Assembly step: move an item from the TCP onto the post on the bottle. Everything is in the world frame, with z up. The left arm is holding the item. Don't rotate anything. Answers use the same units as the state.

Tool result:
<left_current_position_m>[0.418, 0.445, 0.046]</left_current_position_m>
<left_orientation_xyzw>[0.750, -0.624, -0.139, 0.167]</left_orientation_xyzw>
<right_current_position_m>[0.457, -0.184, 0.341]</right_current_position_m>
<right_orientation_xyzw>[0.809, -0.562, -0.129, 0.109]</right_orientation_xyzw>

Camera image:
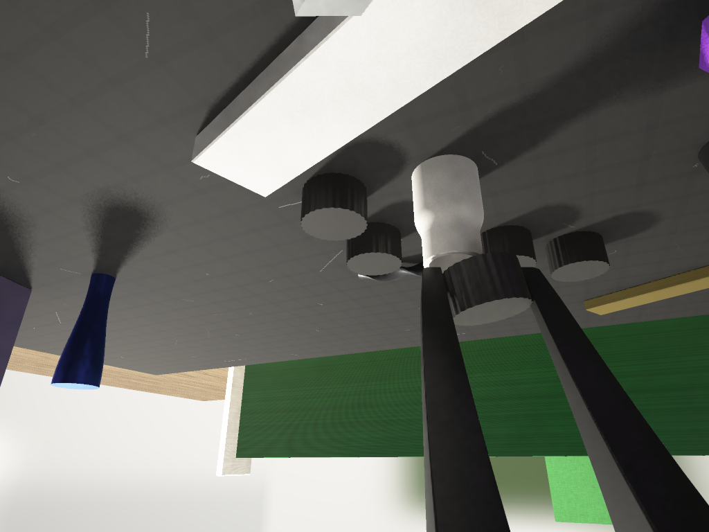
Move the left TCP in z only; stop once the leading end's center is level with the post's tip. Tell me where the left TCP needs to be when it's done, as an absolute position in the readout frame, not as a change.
[0.418, 0.445, 0.042]
